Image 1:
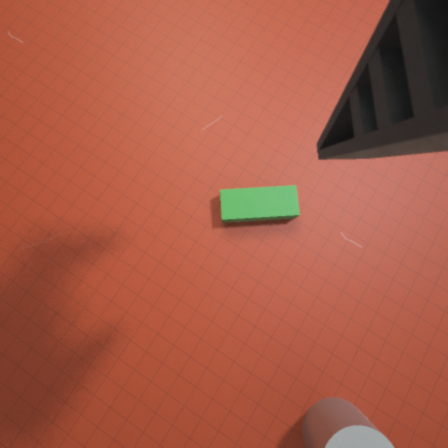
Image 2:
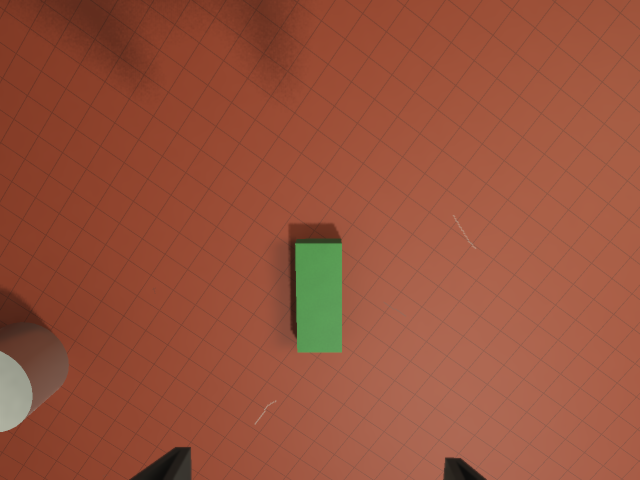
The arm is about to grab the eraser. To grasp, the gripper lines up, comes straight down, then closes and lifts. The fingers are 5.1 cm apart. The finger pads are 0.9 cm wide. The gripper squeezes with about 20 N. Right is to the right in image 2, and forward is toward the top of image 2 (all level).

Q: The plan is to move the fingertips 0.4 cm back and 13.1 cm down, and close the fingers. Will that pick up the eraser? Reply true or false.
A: true

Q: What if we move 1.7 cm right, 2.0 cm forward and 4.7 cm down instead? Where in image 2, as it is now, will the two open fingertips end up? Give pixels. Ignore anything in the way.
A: (292, 299) and (467, 306)

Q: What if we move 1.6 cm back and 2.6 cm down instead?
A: (222, 456) and (416, 463)

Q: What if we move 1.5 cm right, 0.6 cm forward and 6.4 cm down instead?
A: (290, 322) and (443, 328)

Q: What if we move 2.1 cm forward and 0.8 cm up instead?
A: (172, 394) and (460, 405)
